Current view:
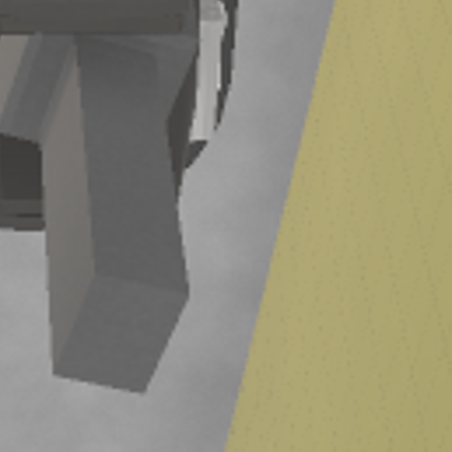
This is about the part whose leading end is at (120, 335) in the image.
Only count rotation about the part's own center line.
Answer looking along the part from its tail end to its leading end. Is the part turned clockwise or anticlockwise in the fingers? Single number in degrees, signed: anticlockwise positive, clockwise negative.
16.9
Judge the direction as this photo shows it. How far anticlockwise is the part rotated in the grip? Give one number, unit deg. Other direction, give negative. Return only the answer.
-16.9
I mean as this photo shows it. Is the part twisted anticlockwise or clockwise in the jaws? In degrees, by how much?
16.9° clockwise
